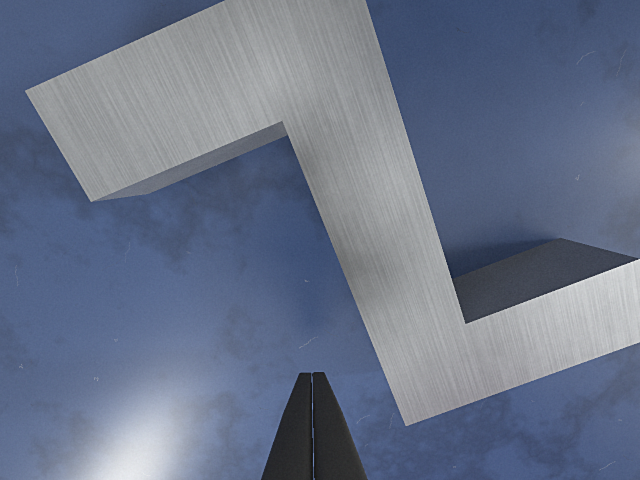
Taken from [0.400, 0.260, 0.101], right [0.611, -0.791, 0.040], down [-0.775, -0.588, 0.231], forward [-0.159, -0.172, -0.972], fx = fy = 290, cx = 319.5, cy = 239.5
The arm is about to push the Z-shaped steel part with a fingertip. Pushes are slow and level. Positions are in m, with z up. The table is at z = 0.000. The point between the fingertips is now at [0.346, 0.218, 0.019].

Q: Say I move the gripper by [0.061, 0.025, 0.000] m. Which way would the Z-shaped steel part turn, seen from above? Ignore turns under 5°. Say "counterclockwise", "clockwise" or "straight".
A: straight

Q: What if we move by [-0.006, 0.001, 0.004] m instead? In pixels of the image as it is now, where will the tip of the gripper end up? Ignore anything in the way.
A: [297, 405]

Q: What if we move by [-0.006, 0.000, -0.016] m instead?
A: [302, 366]
